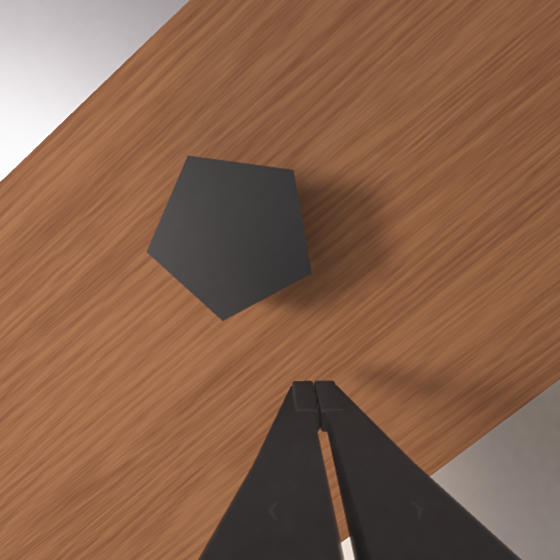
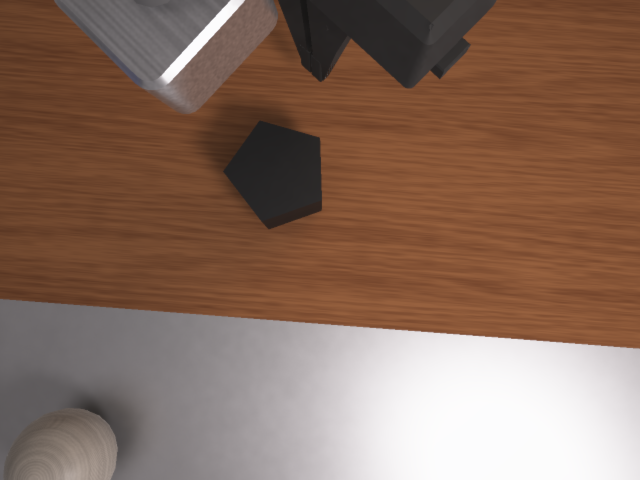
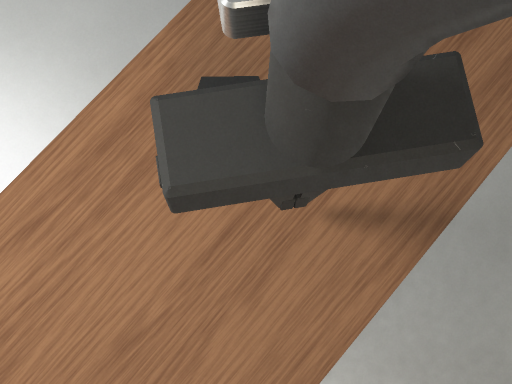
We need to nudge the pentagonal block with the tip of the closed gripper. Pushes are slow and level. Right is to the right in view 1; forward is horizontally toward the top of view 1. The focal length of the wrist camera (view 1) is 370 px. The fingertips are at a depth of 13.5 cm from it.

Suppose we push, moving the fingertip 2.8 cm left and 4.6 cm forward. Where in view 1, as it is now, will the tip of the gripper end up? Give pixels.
(235, 262)

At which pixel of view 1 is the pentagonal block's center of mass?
(238, 235)

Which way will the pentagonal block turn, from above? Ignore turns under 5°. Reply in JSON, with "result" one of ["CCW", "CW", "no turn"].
{"result": "CW"}
